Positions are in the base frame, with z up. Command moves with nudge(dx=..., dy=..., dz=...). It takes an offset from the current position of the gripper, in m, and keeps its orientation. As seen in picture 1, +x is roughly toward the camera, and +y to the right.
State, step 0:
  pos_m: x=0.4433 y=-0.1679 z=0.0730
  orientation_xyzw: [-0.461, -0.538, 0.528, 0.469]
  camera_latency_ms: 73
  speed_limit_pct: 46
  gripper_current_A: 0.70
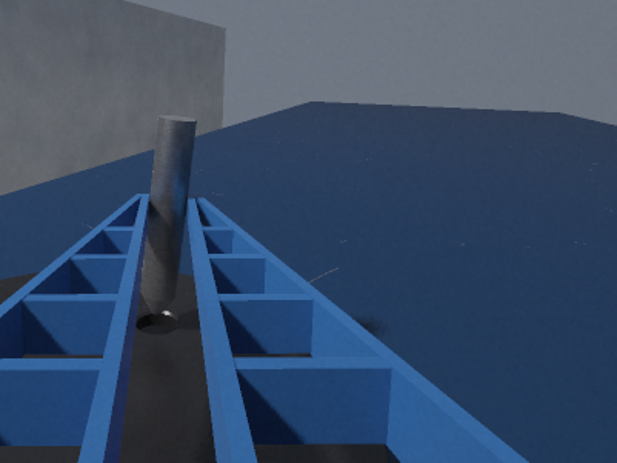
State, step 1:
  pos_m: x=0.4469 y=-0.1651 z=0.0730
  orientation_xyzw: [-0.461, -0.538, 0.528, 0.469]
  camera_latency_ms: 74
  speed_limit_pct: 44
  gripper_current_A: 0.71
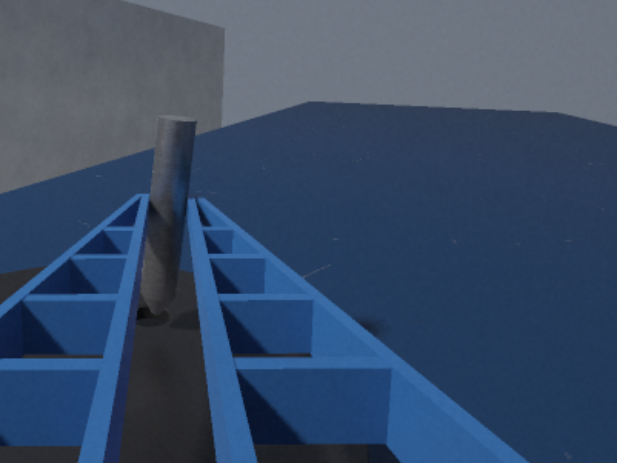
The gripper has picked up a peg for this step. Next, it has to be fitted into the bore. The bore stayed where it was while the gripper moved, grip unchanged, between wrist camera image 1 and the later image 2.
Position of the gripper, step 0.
x=0.4433 y=-0.1679 z=0.0730
